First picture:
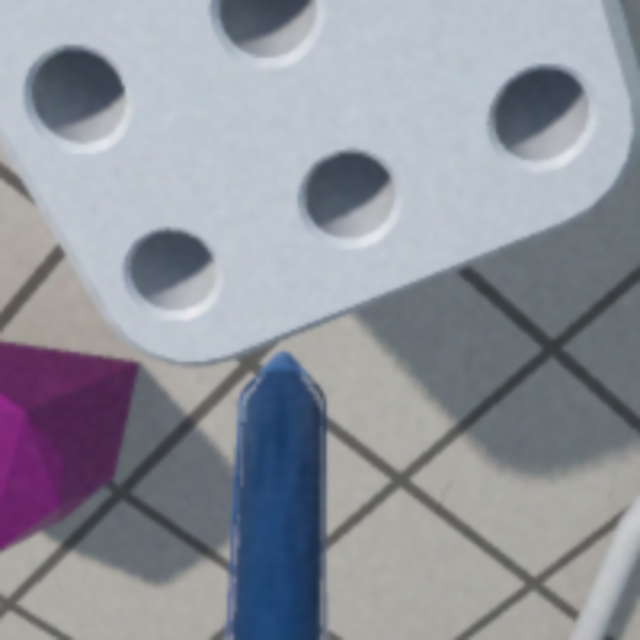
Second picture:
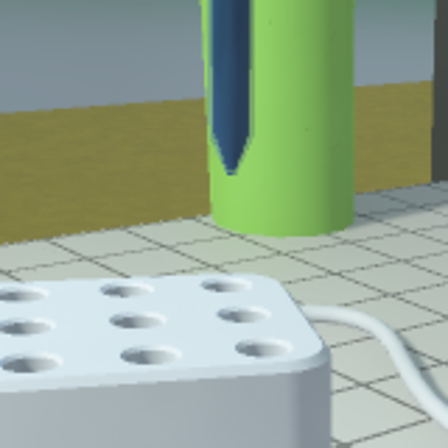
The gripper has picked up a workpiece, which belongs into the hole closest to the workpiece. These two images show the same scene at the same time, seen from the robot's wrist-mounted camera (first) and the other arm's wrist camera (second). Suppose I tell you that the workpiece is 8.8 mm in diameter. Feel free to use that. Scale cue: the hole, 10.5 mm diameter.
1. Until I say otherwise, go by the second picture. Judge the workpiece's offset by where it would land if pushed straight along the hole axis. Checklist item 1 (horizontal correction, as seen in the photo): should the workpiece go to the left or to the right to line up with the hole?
Right

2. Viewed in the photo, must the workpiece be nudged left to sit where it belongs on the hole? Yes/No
No

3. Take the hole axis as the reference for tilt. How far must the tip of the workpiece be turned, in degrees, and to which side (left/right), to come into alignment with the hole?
2 degrees, right

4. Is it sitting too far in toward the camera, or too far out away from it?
Too far in toward the camera

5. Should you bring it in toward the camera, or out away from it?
Out away from it
